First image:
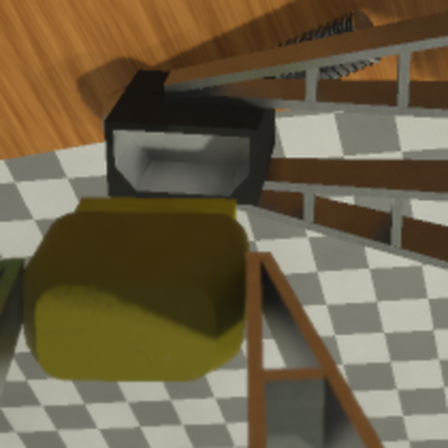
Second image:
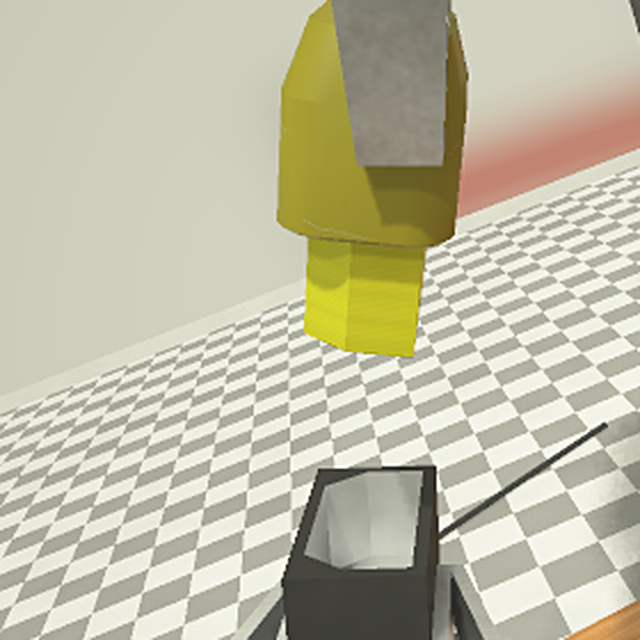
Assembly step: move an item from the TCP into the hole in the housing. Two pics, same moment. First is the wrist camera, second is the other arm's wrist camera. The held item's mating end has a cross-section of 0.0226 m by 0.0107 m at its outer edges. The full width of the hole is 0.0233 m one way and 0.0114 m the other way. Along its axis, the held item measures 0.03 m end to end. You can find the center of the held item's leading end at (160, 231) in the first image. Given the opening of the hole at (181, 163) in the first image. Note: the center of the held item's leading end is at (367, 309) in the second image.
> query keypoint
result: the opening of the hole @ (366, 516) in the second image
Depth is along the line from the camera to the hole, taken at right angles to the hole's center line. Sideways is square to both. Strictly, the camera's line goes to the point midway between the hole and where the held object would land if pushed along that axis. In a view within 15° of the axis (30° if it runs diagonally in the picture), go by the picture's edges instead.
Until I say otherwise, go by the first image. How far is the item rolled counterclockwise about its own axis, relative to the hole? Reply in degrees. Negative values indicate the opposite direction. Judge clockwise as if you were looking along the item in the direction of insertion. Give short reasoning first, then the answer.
Across its leading end, its midline runs from (83, 230) to (237, 232)
Matched to the hole, that would run from (83, 230) to (237, 232)
So it's rolled about 0°
So: 0
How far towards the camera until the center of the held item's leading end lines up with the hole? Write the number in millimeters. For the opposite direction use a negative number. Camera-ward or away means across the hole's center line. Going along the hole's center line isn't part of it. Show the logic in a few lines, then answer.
The first image: leading end at (160, 231), hole at (181, 163)
The second image: leading end at (367, 309), hole at (366, 516)
Let g be the gap along the axis, d the offset away from the first image's camera, and s the offset to the right in the first image
s ≈ 1.3 mm
In the first image it looks 10.3 mm out along the axis: 0.5 g + 0.87 d - 0.01 s = 10.3
In the second image it looks 21.0 mm out along the axis: 0.89 g + 0.22 d - 0.39 s = 21.0
Solving: g = 24.8 mm, d = -2.4 mm
So: -2.4
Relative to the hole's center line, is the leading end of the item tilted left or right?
Left
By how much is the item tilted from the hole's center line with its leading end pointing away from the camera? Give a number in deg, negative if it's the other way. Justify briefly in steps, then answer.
Leading end at (160, 231)
20 mm back along its center line: (138, 295)
If it were straight, that would be at (124, 313)
The difference has a component of 20.4 px closer to the camera
At about 6.46 px/mm, that's 20.4 / 6.46 = 3.2 mm
Its back end leans asin(3.2 / 20) = 9° that way, so its leading end points farther from the camera
So: +9
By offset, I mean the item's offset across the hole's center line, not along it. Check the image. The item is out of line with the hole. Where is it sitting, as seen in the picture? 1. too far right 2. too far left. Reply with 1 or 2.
1
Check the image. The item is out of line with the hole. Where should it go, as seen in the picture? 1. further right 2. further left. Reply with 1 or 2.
2
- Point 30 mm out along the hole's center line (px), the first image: (137, 260)
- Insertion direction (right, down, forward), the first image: [0.06, -0.33, 0.94]
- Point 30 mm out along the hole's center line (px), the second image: (349, 255)
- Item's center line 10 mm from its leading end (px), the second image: (373, 217)
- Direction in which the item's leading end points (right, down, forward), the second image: [-0.12, 0.92, 0.38]
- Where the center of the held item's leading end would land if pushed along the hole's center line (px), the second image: (380, 524)
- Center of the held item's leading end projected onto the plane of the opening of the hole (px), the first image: (193, 155)
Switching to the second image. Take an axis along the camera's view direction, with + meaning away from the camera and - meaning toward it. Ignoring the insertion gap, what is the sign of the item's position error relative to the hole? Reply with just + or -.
-
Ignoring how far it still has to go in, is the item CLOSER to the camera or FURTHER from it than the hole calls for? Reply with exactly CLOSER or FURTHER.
CLOSER
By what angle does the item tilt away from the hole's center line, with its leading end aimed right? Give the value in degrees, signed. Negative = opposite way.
-7
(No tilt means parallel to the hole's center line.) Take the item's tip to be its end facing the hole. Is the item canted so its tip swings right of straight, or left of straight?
Left
